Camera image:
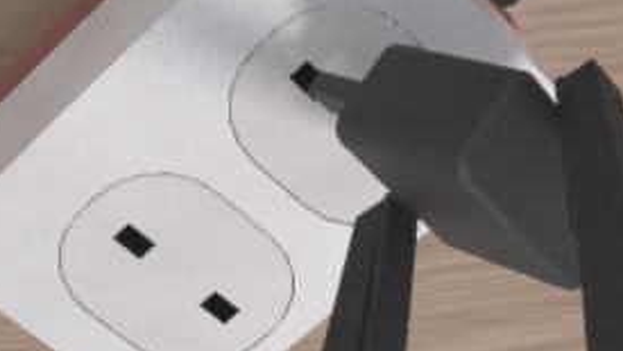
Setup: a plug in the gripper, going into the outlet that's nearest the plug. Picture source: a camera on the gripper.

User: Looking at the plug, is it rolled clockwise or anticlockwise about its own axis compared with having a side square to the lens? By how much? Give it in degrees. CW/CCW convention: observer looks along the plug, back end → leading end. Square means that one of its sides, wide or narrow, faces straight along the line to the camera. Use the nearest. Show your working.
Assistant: Across its leading end, its midline runs from [354, 138] to [366, 119]
Square to the camera, that would run from [356, 140] to [363, 117]
So it's rolled about 22° clockwise
=> 22° clockwise
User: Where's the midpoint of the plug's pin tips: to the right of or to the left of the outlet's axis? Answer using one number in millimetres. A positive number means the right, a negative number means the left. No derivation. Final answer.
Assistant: 0.7
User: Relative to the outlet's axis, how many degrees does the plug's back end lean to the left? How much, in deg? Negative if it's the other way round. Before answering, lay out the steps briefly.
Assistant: Leading end at [360, 129]
30 mm back along its center line: [481, 166]
If it were straight, that would be at [394, 220]
The difference has a component of 101.2 px to the right
At about 6.63 px/mm, that's 101.2 / 6.63 = 15.3 mm
Its back end leans asin(15.3 / 30) = 31° that way, so its leading end points to the left
=> -31
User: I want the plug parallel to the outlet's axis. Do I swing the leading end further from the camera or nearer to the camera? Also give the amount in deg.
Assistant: 2° nearer
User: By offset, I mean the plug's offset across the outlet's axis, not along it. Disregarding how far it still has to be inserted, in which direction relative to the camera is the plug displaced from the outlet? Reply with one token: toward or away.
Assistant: toward
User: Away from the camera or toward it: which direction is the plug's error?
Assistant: Toward the camera.
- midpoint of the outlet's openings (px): [352, 120]
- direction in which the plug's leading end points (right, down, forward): [-0.69, -0.12, 0.71]
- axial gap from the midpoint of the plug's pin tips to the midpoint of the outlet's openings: 6.9 mm
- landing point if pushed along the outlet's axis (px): [353, 111]
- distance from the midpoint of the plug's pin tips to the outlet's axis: 1.8 mm
